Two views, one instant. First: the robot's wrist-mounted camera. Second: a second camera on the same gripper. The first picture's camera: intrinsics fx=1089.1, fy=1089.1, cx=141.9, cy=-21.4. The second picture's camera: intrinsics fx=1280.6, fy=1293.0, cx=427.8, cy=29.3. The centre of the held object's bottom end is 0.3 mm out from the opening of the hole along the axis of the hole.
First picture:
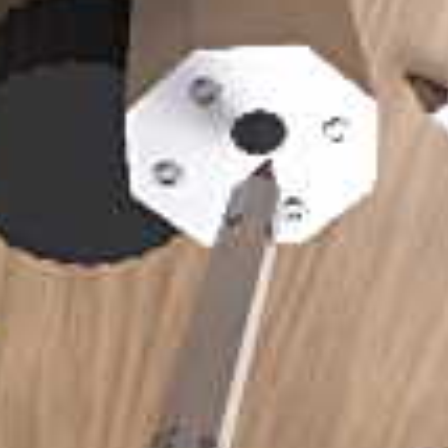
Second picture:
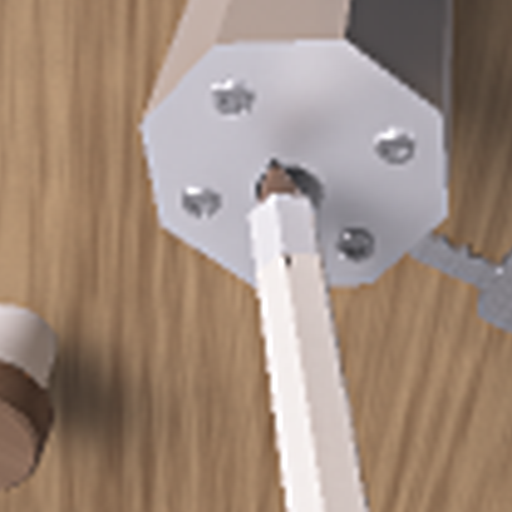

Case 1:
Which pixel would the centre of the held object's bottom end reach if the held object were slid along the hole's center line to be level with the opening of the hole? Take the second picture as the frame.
(274, 160)

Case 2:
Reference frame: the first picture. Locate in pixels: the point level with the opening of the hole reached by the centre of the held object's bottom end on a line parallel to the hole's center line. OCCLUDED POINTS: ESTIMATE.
(268, 159)

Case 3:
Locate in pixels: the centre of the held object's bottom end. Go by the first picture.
(268, 160)

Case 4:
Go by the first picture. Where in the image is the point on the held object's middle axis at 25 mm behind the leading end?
(244, 250)

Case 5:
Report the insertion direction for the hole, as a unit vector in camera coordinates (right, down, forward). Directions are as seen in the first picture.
[0.03, -0.50, 0.87]

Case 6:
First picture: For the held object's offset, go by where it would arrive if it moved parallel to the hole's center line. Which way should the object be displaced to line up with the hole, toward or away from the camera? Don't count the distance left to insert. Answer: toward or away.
toward

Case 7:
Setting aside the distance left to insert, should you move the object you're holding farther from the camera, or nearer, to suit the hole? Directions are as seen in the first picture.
Nearer

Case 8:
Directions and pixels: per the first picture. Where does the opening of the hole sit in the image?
(259, 132)

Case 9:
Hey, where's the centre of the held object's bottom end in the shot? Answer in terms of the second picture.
(274, 161)

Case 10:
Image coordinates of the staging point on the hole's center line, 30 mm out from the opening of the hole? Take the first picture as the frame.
(273, 262)

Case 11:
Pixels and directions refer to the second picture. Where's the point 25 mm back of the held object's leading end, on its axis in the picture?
(295, 294)

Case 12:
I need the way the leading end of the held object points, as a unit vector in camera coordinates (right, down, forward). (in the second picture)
[-0.20, -0.57, 0.79]

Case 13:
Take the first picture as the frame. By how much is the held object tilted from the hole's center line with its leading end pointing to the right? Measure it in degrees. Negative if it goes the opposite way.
12

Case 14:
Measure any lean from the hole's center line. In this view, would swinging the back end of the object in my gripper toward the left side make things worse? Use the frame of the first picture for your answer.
Yes

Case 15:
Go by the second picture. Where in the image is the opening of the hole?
(289, 193)

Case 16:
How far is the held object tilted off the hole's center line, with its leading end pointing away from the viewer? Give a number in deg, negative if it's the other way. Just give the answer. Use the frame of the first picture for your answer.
8

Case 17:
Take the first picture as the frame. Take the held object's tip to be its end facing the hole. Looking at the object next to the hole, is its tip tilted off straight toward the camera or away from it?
Its tip is tilted off away from the camera.
